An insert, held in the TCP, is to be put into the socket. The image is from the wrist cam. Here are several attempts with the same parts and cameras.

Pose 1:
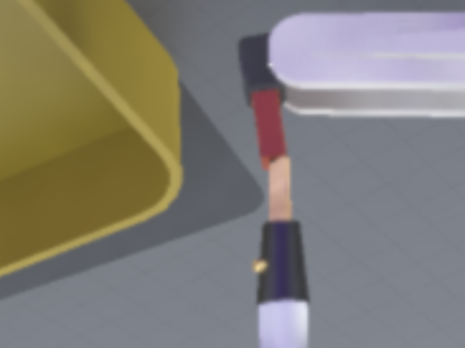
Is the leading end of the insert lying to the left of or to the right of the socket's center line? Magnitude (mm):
Right, 1.0 mm

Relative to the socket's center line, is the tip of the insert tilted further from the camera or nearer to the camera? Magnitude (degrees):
0°

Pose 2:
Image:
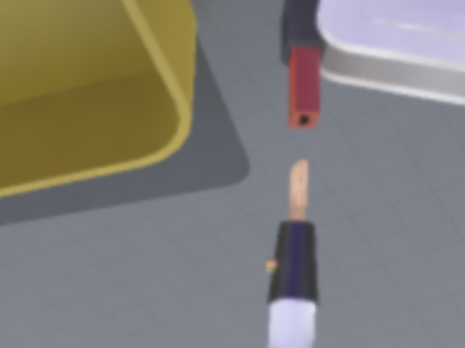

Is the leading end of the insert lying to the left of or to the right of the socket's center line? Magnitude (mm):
Left, 0.8 mm

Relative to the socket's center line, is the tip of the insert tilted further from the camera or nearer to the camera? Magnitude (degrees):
Further, 2°

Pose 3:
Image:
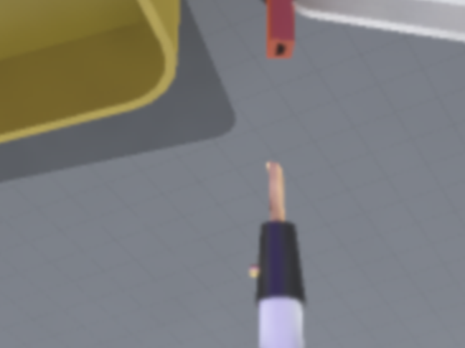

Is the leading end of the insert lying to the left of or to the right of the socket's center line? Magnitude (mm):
Left, 1.4 mm

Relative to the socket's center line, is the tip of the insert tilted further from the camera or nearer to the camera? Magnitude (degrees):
Further, 6°

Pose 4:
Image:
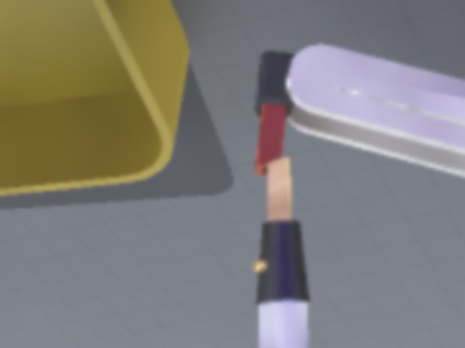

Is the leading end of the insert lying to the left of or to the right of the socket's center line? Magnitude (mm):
Right, 2.3 mm

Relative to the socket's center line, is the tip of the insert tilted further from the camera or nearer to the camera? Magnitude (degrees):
Further, 2°

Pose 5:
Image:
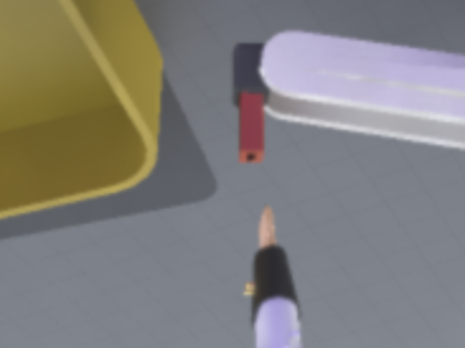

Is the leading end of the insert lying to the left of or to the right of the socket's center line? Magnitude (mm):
Right, 2.9 mm

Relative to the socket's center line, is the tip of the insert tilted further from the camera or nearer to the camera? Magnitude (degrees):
Further, 35°

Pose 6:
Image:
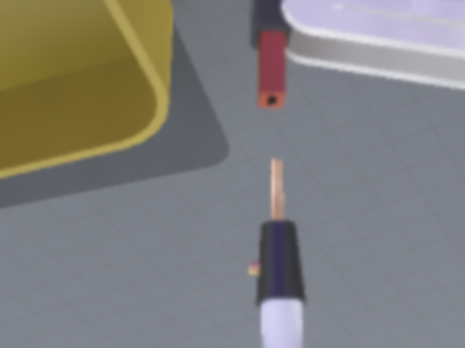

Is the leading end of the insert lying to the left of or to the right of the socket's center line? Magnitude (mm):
Right, 0.6 mm

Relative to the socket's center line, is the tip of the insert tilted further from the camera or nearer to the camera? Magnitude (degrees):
Further, 4°

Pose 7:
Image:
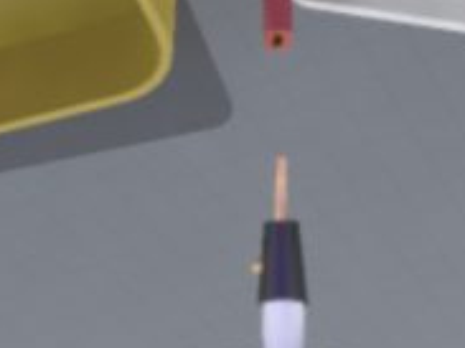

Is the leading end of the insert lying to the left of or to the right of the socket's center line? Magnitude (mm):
0.0 mm

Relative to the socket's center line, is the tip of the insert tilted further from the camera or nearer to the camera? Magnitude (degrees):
0°

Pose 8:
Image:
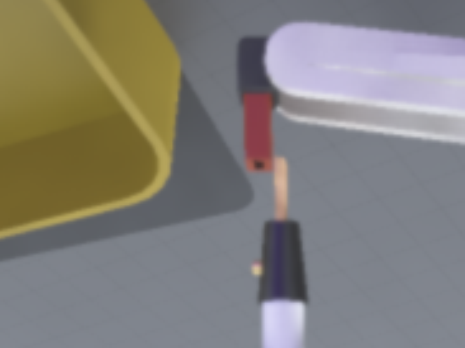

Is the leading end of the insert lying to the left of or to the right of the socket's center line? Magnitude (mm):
Right, 4.1 mm

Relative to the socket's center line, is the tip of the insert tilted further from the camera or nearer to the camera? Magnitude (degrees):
0°
